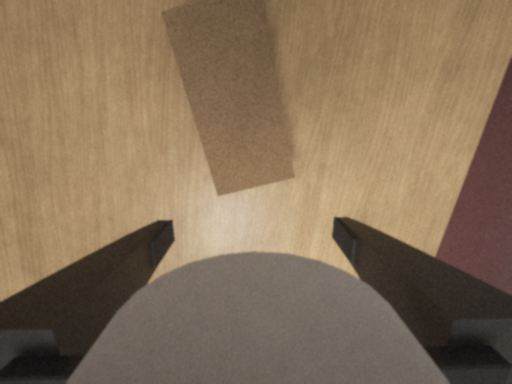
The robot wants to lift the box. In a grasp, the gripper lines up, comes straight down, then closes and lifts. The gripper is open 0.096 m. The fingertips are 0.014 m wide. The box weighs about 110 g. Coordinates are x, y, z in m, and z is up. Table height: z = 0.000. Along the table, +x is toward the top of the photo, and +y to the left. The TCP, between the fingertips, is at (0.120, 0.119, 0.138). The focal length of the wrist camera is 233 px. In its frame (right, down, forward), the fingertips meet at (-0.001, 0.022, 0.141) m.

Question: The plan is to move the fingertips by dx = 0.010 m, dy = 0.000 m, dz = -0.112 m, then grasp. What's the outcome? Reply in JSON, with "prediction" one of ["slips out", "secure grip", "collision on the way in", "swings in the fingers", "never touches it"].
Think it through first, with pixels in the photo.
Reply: Open fingertips: (207, 175) and (297, 173)
Their height above the table: 0.026 m
Way in: clear.
The fingers overlap it by 0.004 m from their tips.
Width at the pads: 0.088 m
Once gripped, the pads press on it about 5° from head-on.
Weight: about 110 g
Center of mass: (235, 103), 0.074 m horizontally from the middle of where it's gripped
The pads can hold that.
Answer: {"prediction": "secure grip"}
